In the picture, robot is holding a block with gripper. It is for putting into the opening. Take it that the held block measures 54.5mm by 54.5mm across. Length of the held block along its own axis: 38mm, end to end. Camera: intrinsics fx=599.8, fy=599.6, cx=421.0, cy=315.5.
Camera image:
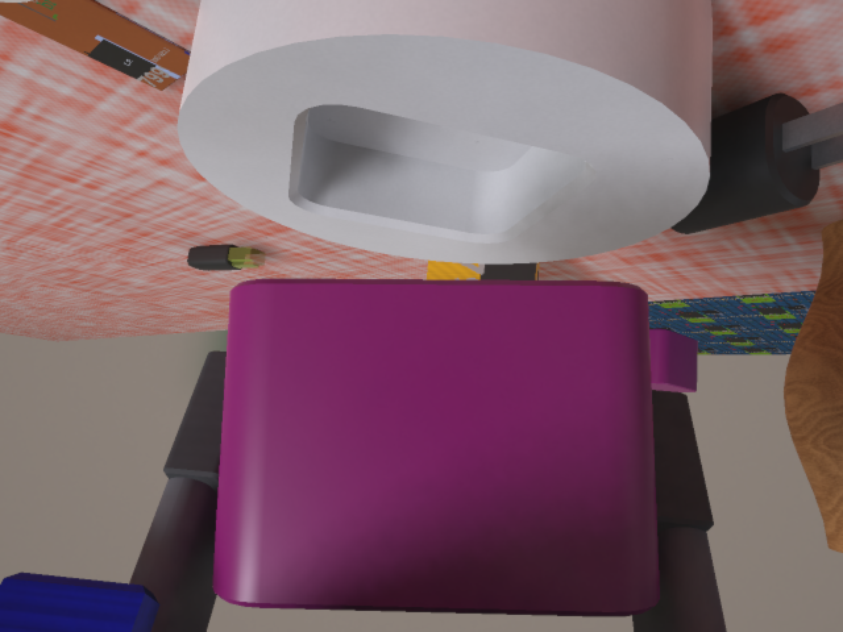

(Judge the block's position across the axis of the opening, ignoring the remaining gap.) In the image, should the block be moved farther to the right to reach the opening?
No
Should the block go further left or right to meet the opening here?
left
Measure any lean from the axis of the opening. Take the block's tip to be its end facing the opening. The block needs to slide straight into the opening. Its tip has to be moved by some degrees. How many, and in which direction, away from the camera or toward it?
2 degrees, away from the camera.
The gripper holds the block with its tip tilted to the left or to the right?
The tip is tilted to the left.
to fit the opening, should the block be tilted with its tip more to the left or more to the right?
right
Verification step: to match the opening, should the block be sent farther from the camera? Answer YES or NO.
YES
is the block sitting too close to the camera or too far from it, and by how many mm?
too close to the camera, 31.1 mm
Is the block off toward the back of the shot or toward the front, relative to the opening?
Toward the front
